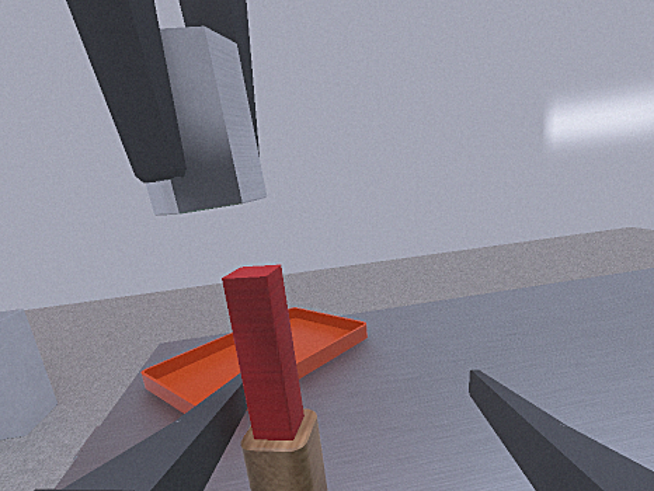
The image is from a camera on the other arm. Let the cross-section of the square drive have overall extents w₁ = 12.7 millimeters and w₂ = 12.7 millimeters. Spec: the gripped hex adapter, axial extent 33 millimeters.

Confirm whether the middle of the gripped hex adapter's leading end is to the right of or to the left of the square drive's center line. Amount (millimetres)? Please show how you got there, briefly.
Leading end at (212,206), square drive at (252,271)
Gap along the axis ≈ 18.8 mm
Pushed straight on, it lands at (227,283)
Its miss has a component of 26.3 px to the left
Scale that way ≈ 3.96 px/mm
Offset = 26.3 / 3.96 = 6.6 mm
=> left, 6.6 mm
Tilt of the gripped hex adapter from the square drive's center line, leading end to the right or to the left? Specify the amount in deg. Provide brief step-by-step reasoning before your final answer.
Leading end at (212,206)
30 mm back along its center line: (178,64)
If it were straight, that would be at (184,63)
The difference has a component of 6.3 px to the left
At about 4.97 px/mm, that's 6.3 / 4.97 = 1.3 mm
Its top leans asin(1.3 / 30) = 2° that way, so its leading end points to the right
=> right, 2°
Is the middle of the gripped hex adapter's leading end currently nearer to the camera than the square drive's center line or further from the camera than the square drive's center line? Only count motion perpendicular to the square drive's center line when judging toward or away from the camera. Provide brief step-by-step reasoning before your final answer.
Leading end at (212,206), square drive at (252,271)
Gap along the axis ≈ 18.8 mm
Pushed straight on, it lands at (227,283)
Its miss has a component of 7.5 px nearer to the camera
Scale that way ≈ 0.85 px/mm
Offset = 7.5 / 0.85 = 8.8 mm
=> nearer
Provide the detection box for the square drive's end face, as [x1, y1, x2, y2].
[220, 264, 282, 278]
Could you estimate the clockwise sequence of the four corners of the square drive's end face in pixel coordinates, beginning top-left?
(220,278), (240,266), (282,264), (266,276)
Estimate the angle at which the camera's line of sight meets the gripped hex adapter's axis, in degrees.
88°
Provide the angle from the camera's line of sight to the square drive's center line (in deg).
78°
